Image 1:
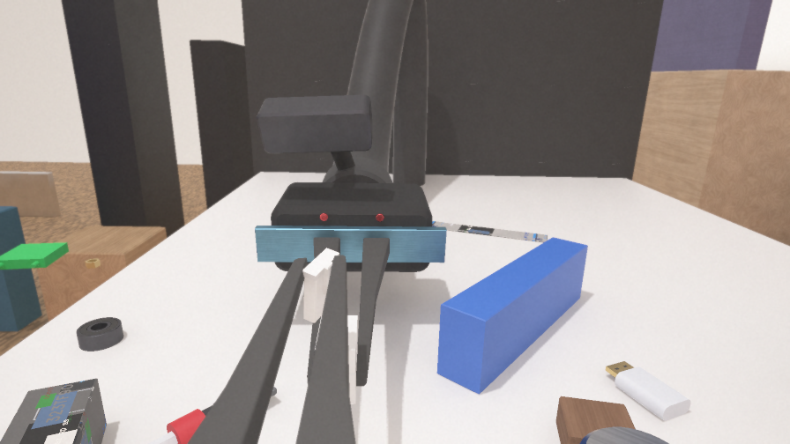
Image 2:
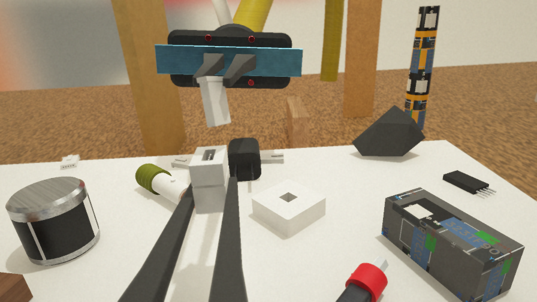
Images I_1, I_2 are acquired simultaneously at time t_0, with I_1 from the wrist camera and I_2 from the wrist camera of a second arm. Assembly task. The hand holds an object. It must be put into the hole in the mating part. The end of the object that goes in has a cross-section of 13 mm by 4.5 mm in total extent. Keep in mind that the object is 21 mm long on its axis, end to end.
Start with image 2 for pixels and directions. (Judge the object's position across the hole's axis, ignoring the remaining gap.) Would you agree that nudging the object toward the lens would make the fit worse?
No
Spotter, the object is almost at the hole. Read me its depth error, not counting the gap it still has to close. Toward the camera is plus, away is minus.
-3.9 mm
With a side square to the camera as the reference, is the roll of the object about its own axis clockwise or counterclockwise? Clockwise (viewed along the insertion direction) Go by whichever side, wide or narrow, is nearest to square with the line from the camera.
Clockwise
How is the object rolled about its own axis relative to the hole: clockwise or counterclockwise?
Clockwise
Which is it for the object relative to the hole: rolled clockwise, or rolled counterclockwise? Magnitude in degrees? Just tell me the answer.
Clockwise, 26°
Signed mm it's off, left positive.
-6.3 mm
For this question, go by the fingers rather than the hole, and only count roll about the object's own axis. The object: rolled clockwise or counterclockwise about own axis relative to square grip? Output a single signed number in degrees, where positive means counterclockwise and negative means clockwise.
-28
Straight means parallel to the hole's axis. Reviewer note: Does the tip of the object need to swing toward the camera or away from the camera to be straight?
The tip needs to swing 13° away from the camera.
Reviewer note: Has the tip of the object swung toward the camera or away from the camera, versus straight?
The tip has swung 13° toward the camera.
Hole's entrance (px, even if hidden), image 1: [337, 331]
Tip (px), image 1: [319, 309]
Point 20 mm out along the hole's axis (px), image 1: [336, 282]
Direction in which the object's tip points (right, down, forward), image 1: [-0.12, 0.84, 0.53]
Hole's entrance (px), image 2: [208, 154]
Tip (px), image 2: [219, 125]
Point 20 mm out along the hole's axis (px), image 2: [202, 110]
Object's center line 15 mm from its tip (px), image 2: [213, 91]
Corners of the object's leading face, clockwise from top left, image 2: [207, 127], [223, 123], [231, 122], [215, 126]
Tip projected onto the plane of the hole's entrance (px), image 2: [222, 150]
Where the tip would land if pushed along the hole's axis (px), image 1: [320, 339]
